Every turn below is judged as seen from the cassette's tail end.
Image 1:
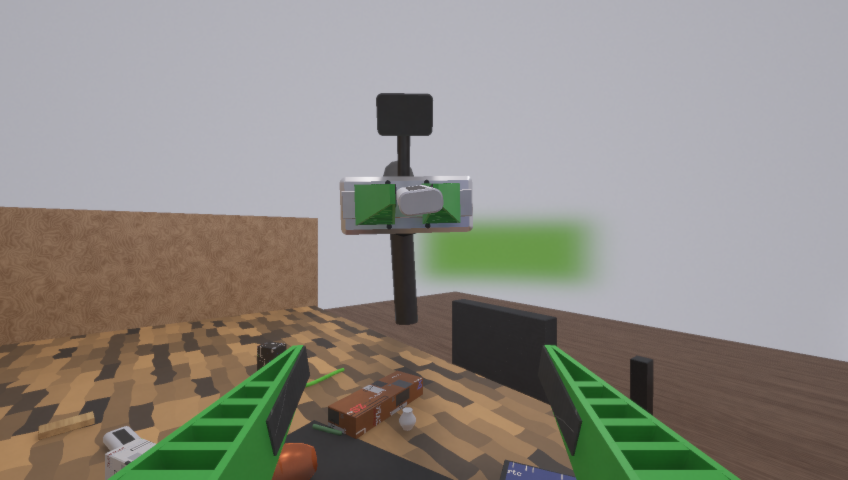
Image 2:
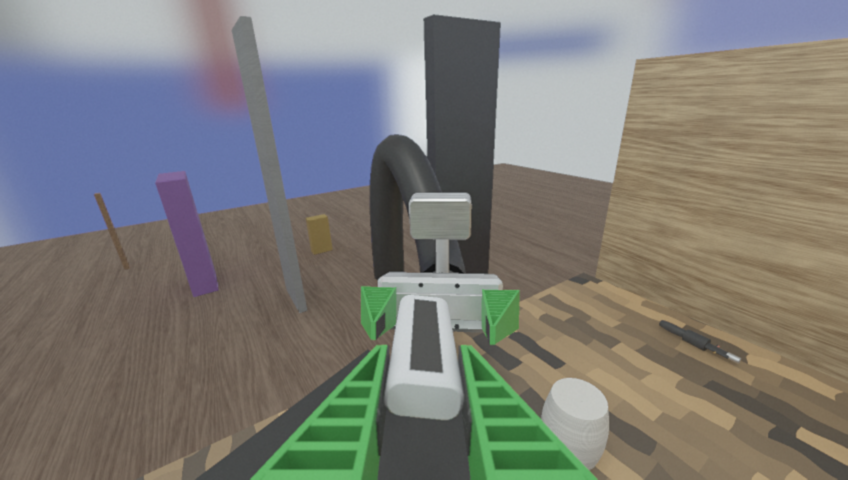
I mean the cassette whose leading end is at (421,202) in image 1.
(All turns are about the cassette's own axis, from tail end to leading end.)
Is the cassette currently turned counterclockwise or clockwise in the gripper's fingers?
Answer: Clockwise
